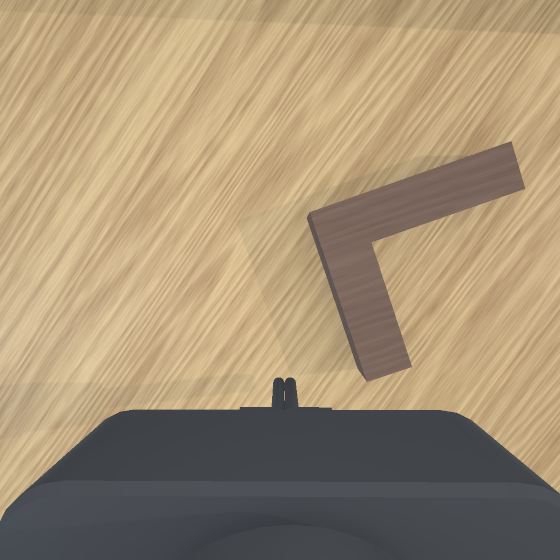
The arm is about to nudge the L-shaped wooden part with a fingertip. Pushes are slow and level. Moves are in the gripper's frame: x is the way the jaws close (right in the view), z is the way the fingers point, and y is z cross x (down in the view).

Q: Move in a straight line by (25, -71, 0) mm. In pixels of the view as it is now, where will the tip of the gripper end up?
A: (335, 247)

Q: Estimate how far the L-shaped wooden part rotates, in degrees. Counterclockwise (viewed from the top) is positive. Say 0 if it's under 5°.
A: -9

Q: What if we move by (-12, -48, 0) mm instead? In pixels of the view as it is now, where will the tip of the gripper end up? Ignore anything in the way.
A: (261, 294)

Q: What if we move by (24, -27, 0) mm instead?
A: (332, 333)

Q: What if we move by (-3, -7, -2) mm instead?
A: (278, 372)

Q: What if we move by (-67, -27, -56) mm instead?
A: (75, 377)
